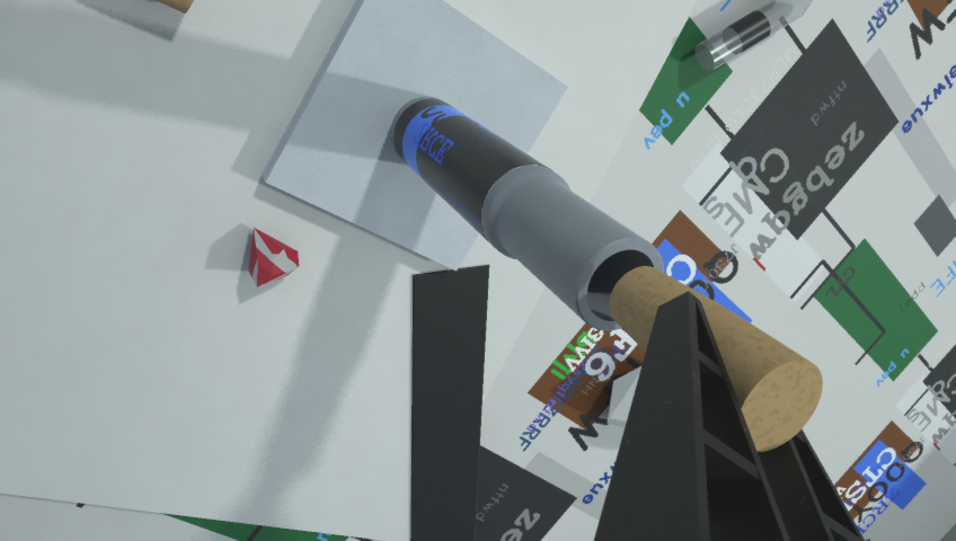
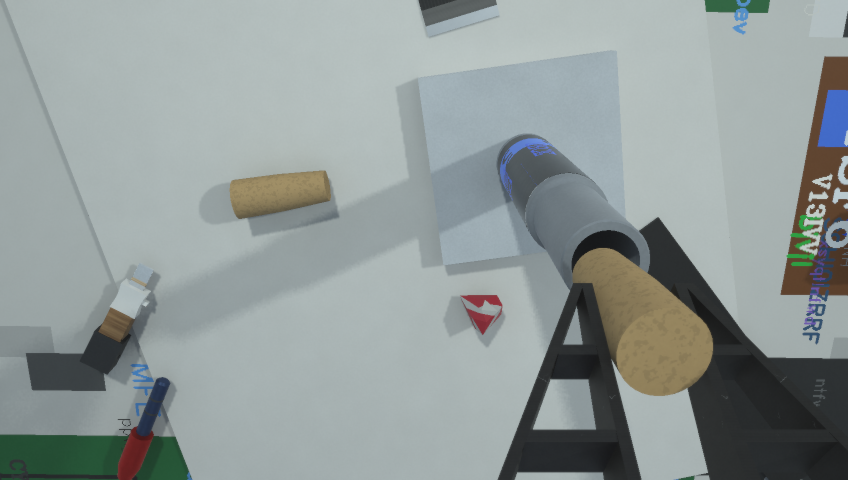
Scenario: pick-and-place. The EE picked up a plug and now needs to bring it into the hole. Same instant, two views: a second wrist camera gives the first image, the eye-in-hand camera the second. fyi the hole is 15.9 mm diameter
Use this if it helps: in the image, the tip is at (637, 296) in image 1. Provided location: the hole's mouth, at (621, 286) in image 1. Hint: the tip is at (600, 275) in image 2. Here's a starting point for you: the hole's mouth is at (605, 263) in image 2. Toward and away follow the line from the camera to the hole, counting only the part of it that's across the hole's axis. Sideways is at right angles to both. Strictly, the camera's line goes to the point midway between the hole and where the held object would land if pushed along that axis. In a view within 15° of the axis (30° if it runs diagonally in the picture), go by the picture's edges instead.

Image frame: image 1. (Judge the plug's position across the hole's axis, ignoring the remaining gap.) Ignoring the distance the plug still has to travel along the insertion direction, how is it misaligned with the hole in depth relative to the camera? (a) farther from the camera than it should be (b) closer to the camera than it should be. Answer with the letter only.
b
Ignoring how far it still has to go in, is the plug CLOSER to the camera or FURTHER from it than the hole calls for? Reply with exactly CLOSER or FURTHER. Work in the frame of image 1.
CLOSER
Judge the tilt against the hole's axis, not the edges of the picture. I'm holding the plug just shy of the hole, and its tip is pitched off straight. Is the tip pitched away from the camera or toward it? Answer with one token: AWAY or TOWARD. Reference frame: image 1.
TOWARD
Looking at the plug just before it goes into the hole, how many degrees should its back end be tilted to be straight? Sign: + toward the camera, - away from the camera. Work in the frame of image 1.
+2°
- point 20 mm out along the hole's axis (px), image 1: (681, 332)
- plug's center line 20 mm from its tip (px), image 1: (705, 348)
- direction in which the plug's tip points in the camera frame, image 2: [-0.04, -0.29, 0.96]
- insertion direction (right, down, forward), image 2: [-0.01, -0.30, 0.96]
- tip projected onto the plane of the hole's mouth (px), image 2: (590, 261)
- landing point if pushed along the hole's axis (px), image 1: (612, 276)
